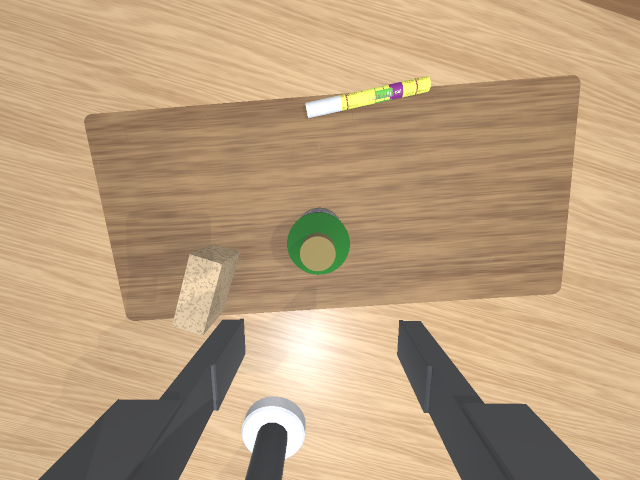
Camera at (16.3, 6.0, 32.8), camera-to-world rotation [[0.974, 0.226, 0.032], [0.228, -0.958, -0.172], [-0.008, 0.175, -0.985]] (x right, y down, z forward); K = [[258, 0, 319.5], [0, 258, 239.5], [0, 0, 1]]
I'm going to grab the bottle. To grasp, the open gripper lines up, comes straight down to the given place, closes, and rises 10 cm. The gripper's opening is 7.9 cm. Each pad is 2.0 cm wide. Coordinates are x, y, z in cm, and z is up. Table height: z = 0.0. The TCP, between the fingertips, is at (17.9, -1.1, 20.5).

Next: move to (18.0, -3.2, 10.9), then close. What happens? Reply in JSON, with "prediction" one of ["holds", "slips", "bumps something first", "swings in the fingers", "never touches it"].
{"prediction": "never touches it"}

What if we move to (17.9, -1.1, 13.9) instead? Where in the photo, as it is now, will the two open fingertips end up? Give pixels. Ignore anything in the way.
(270, 289) and (373, 290)

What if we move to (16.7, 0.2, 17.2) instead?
(244, 285) and (368, 286)

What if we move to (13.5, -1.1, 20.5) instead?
(159, 317) and (313, 318)

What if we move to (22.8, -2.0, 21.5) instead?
(332, 385) and (493, 387)
